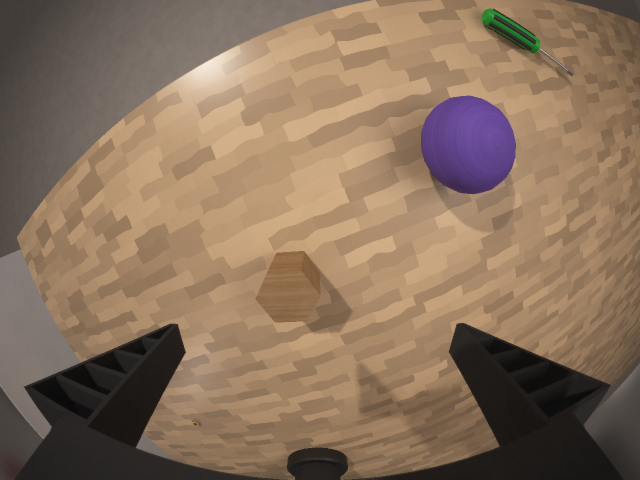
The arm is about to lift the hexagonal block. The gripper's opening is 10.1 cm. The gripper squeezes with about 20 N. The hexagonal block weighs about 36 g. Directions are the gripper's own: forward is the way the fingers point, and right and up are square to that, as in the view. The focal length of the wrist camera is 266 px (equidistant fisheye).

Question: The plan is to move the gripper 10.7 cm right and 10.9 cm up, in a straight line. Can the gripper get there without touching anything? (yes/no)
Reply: yes

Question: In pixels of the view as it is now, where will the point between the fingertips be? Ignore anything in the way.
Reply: (573, 76)

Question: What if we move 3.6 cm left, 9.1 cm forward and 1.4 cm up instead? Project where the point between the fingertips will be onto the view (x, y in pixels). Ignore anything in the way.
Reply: (261, 239)

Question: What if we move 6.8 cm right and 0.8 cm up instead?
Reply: (495, 314)
